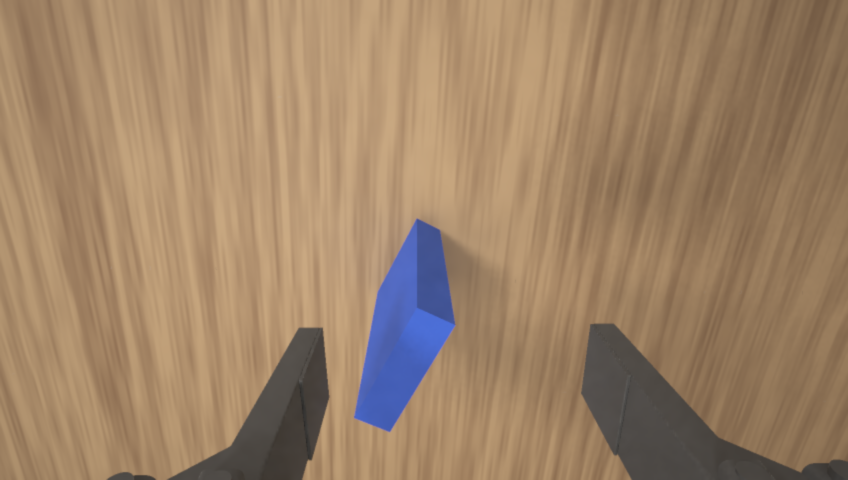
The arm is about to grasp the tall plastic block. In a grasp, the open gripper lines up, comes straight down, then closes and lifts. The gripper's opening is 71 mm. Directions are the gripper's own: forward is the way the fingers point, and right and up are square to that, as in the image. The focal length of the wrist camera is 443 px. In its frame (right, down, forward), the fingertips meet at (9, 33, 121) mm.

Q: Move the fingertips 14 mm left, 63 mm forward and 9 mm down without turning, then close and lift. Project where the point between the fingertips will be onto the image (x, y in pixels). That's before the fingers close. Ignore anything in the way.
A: (409, 290)

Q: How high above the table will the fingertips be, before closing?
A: 60 mm

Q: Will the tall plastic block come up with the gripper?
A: Yes.

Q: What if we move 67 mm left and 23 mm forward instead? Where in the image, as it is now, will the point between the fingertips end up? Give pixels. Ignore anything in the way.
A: (243, 321)
